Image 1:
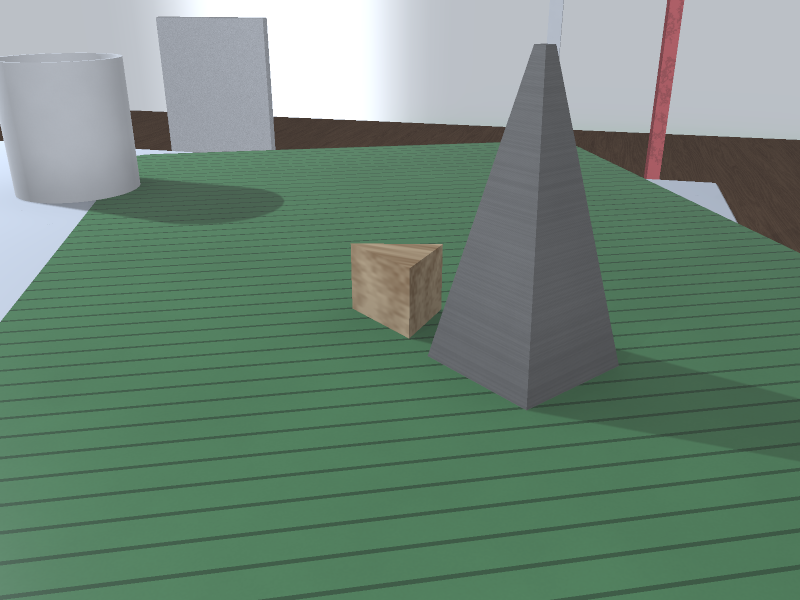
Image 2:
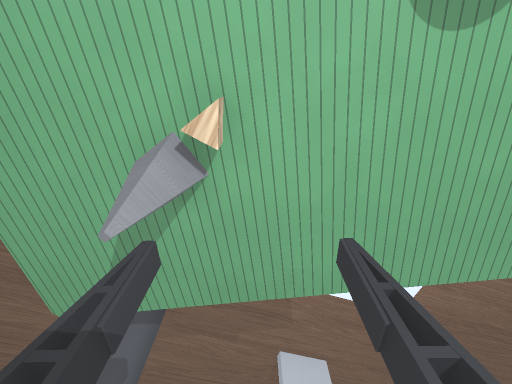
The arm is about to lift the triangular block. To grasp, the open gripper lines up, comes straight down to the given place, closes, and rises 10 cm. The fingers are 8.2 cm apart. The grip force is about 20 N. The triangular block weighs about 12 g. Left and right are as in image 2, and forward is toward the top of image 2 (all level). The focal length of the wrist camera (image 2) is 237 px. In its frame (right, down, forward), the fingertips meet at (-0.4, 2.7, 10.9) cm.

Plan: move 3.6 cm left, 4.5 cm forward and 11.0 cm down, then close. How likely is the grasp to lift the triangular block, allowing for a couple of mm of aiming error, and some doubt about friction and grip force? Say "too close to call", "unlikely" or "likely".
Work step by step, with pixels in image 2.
Open fingertips: (155, 119) and (257, 117)
Their height above the table: 2.8 cm
Way in: clear.
The fingers overlap it by 0.3 cm from their tips.
Width at the pads: 2.3 cm
Once gripped, the pads press on it about 25° from head-on.
Weight: about 12 g
Center of mass: (208, 124), 0.6 cm horizontally from the middle of where it's gripped
The pads can hold that.
Answer: likely
